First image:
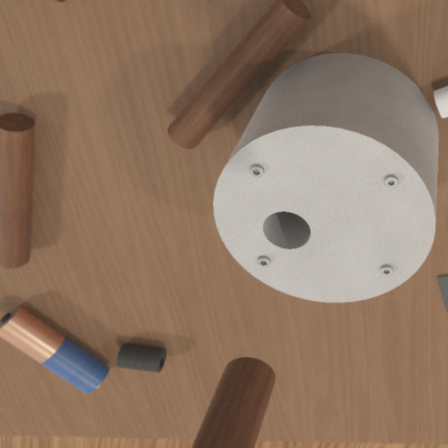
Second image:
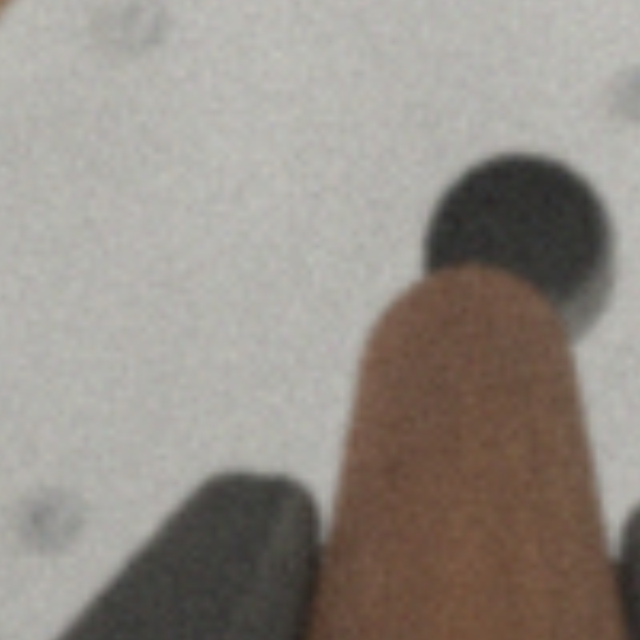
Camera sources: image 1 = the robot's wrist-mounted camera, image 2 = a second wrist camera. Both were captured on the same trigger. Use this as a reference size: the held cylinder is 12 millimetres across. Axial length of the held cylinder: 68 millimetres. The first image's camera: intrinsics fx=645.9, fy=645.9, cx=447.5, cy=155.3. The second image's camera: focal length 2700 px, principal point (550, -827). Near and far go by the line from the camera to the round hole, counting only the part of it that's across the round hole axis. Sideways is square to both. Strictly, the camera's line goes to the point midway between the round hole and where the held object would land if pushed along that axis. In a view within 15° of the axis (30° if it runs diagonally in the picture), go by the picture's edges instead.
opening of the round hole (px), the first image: (286, 230)
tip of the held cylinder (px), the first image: (249, 376)
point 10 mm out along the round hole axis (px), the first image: (279, 251)
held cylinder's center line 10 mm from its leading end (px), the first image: (237, 410)
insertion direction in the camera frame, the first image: [0.01, -0.53, 0.85]
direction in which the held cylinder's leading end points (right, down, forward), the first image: [0.00, -0.45, 0.89]
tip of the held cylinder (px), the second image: (467, 383)
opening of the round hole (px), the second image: (520, 256)
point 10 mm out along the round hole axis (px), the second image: (523, 267)
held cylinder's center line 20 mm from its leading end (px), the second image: (467, 474)
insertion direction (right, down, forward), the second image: [-0.04, 0.31, 0.95]
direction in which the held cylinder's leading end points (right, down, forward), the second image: [-0.03, 0.22, 0.97]
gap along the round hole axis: 57.6 mm
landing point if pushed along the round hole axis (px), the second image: (461, 292)
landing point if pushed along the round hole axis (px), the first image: (299, 224)

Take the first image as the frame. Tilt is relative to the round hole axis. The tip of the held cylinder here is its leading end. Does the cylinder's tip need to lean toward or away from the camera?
It needs to lean toward the camera.

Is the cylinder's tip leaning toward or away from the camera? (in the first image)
It's leaning away from the camera.

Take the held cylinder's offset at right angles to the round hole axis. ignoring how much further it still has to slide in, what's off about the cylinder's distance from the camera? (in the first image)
it's too close

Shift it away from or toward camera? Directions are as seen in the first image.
Away

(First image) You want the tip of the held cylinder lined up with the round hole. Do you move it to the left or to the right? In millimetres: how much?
left, 3.0 mm

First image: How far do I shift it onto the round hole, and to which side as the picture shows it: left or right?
3.0 mm to the left

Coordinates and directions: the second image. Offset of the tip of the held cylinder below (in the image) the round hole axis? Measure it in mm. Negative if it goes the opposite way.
2.5

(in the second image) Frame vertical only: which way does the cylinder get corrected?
Toward the top
